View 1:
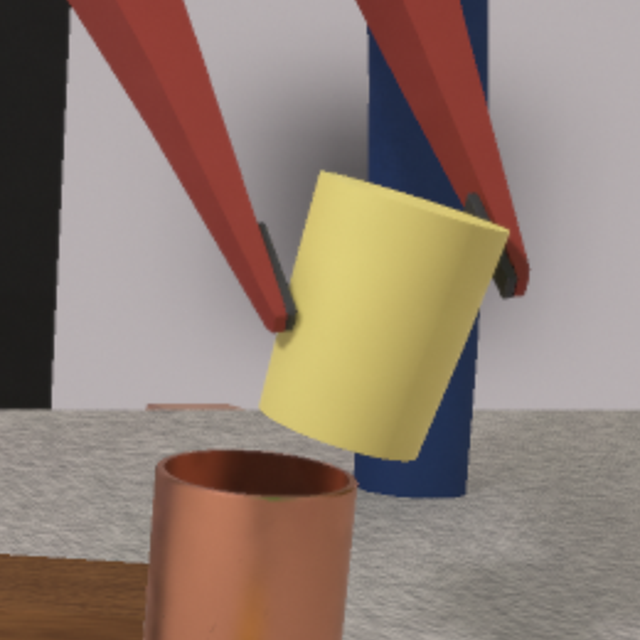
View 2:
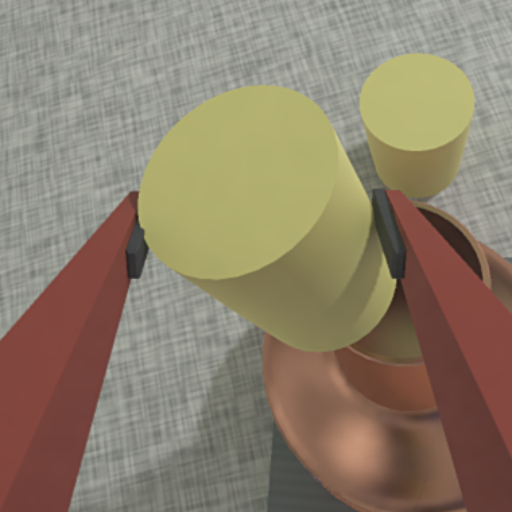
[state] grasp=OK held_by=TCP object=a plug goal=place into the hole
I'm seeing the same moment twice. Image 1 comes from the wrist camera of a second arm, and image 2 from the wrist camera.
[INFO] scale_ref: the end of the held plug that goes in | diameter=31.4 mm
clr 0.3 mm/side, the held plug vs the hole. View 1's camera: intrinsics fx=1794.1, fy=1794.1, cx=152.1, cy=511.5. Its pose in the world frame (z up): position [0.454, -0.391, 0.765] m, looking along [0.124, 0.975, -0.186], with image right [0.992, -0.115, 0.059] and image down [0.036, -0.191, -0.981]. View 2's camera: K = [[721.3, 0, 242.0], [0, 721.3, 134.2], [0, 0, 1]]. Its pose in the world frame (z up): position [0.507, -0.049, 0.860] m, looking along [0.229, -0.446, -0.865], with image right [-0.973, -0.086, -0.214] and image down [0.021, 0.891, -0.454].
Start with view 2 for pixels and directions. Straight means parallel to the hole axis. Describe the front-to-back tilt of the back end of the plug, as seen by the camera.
Leaning away from the camera
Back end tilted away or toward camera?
away
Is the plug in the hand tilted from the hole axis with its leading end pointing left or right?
right
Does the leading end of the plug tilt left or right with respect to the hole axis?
right
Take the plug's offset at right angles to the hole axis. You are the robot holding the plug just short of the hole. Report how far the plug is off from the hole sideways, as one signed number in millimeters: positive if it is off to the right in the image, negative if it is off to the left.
-14.6 mm
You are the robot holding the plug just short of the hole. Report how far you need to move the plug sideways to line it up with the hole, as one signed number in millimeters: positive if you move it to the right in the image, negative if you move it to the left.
+14.6 mm
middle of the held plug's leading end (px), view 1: (337, 430)
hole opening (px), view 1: (256, 472)
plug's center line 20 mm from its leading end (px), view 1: (374, 321)
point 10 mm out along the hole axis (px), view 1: (261, 415)
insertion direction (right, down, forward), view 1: [-0.07, 0.96, 0.26]
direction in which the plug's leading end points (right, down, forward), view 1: [-0.29, 0.92, 0.25]
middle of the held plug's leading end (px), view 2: (323, 278)
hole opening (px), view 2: (399, 277)
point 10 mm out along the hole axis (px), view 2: (397, 258)
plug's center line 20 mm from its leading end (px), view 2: (284, 234)
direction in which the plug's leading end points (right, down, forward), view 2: [0.41, 0.53, 0.74]
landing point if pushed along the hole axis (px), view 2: (327, 290)
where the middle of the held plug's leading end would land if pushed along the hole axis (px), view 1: (333, 471)
